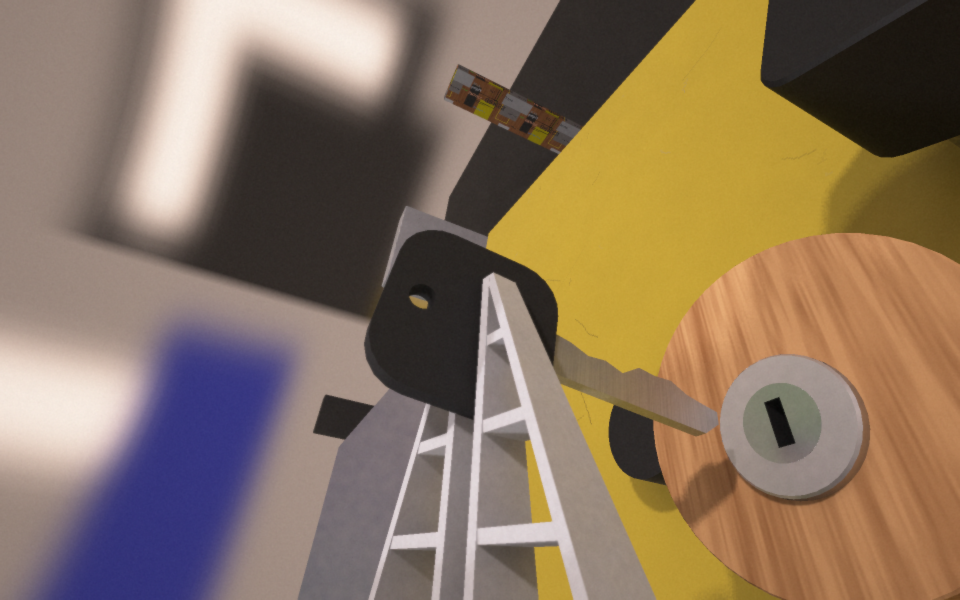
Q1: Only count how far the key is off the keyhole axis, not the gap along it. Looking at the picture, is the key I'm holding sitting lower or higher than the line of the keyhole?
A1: lower

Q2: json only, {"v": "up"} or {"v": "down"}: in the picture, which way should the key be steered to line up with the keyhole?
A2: {"v": "up"}

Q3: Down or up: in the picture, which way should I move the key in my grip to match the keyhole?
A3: up

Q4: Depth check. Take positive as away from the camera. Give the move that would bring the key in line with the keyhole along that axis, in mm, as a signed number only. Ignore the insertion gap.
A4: -4.8

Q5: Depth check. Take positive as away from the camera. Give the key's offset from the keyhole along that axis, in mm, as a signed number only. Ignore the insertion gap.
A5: +4.8

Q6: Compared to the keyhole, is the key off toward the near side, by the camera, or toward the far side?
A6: Toward the far side, 4.8 mm.

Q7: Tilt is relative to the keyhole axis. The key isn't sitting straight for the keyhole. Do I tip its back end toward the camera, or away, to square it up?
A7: Toward

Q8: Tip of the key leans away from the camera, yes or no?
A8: No

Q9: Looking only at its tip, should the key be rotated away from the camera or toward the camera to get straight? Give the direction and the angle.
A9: Away from the camera, 5°

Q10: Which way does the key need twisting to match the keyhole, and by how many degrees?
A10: Counterclockwise, 2°

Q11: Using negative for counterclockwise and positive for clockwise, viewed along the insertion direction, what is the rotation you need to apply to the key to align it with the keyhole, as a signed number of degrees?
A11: -2°

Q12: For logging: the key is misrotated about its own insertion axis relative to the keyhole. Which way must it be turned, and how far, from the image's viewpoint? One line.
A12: counterclockwise 2 degrees

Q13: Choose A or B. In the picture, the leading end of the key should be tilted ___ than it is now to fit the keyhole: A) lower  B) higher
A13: B

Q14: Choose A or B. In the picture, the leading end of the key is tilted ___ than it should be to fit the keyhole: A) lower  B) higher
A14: A
